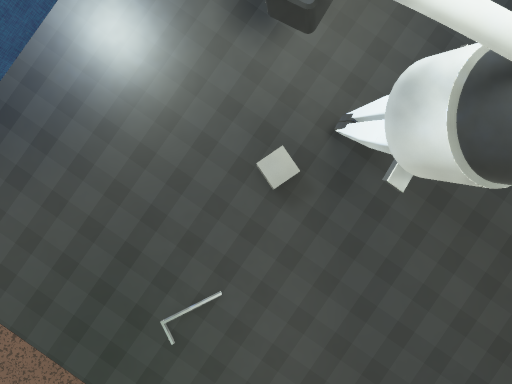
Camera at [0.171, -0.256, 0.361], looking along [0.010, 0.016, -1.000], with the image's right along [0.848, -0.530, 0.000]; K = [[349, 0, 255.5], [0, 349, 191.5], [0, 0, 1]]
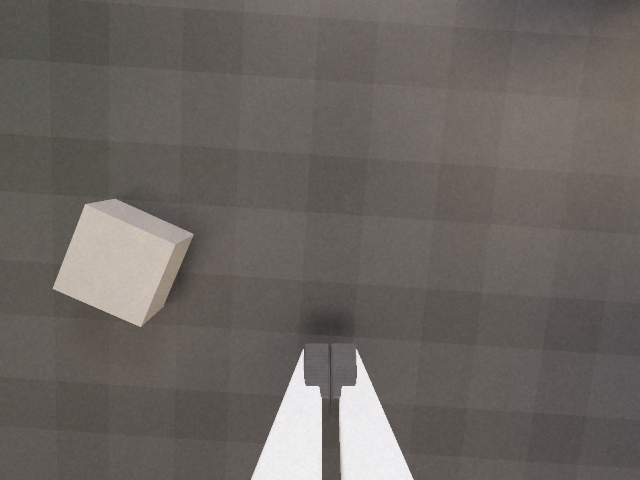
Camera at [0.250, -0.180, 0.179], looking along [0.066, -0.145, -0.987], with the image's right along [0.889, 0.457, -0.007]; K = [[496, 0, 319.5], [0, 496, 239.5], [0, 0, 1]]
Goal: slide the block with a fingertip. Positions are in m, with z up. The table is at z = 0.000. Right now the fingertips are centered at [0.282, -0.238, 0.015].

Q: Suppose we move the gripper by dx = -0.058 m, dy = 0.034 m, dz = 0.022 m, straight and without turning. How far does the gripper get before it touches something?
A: All the way

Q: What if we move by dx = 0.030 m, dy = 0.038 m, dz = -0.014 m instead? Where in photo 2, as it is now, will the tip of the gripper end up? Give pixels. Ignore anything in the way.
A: [450, 286]
